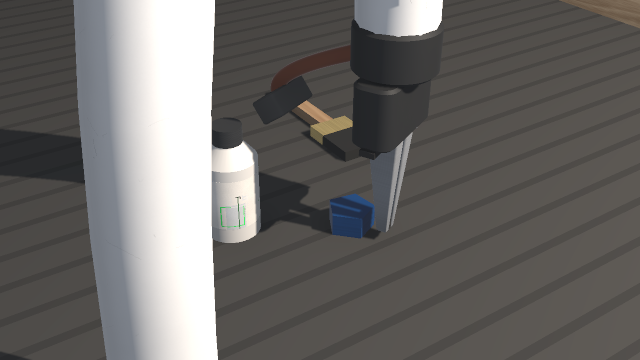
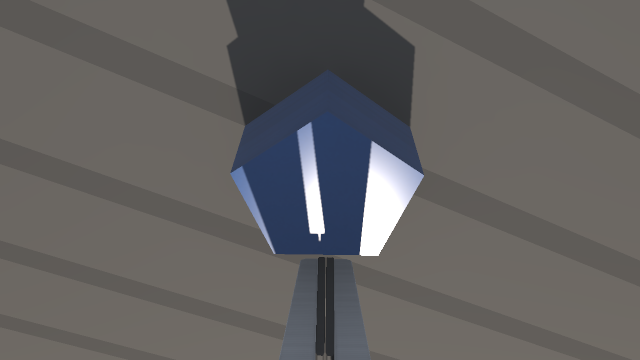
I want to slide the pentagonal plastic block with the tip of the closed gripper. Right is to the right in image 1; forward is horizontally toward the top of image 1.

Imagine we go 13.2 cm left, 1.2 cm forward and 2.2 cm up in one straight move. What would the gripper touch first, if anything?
The pentagonal plastic block
